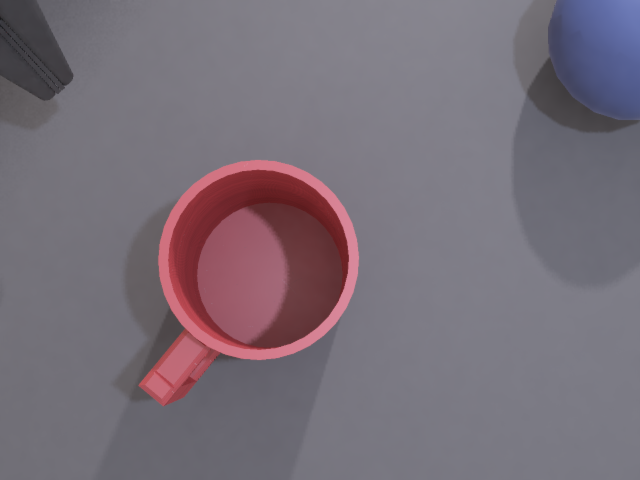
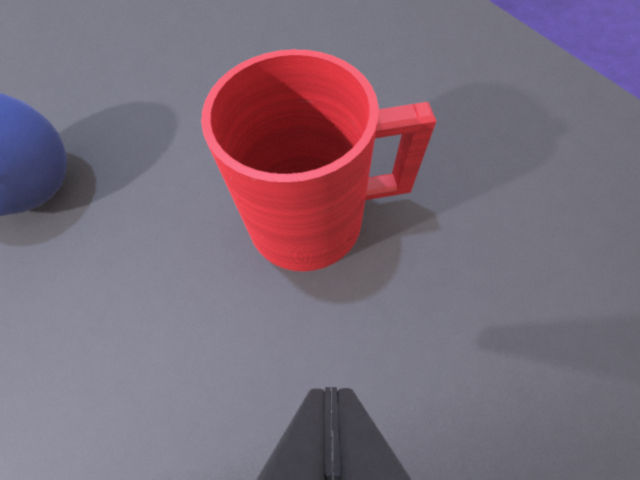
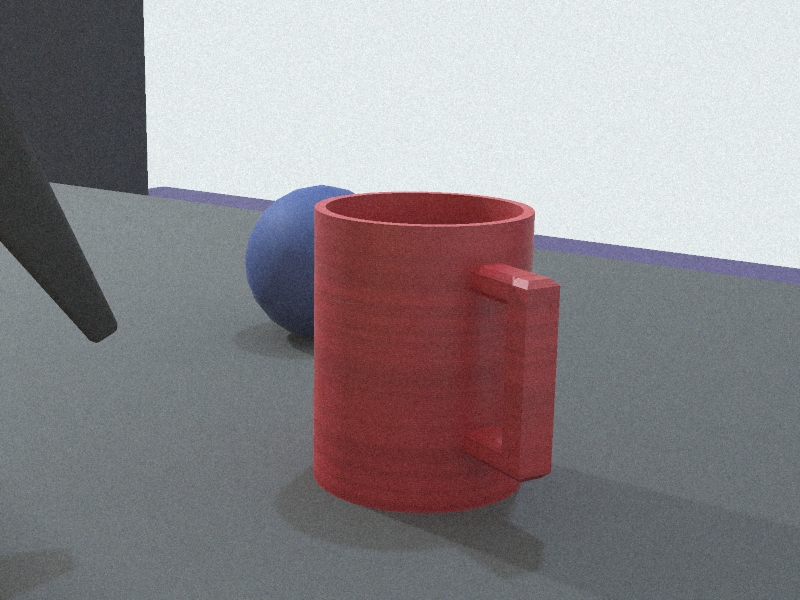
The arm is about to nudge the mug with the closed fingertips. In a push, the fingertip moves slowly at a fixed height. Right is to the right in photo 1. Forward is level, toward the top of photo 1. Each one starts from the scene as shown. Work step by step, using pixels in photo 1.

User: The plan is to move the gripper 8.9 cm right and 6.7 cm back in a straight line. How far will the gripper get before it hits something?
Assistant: Path of the gripper's tip: (57, 85) to (284, 256)
Height above the table: 6.2 cm to 6.2 cm
After 7.0 cm, a finger hits the mug at (203, 195).
Answer: About 7.0 cm

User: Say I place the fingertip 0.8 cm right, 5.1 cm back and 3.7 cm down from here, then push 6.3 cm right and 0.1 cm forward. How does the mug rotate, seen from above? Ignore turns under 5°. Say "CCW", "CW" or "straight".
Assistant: Center of mass: (255, 281)
Path: (95, 225) to (245, 223)
Looking along the push, its line passes 2.5 cm left of the center of mass.
Pushing on the left turns it clockwise.
Answer: CW

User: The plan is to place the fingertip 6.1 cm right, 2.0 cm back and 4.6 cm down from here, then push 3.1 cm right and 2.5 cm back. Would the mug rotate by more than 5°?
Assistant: Center of mass: (255, 281)
Path: (223, 157) to (294, 214)
Looking along the push, its line passes 3.3 cm left of the center of mass.
Pushing on the left turns it clockwise.
Answer: Yes.
